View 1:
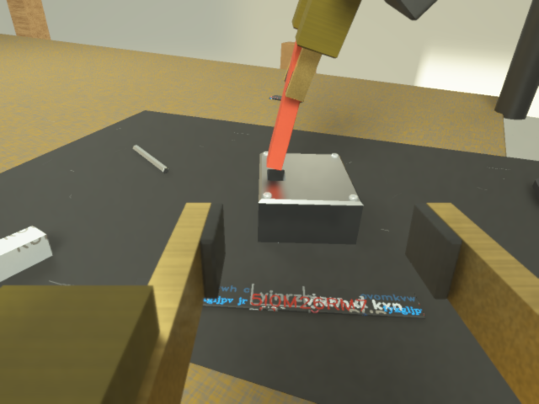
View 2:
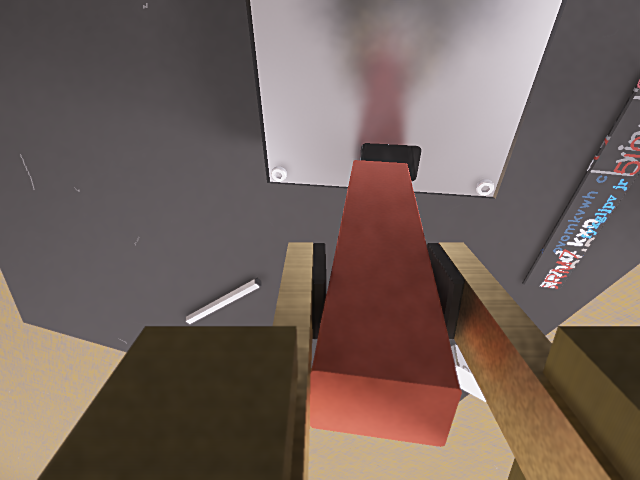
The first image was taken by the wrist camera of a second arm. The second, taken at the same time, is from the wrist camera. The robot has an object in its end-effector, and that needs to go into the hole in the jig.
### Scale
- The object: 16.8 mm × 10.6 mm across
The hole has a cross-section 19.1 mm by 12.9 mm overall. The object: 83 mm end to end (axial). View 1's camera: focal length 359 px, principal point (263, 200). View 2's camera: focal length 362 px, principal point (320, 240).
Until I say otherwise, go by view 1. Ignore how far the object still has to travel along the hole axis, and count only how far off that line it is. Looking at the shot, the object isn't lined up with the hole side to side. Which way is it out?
Left

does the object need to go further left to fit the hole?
no

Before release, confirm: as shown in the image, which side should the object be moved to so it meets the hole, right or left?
Right

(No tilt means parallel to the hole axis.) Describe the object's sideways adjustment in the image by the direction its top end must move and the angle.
Left, 11°

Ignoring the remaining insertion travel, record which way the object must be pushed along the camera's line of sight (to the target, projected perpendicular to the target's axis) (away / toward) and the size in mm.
Toward, 3.1 mm
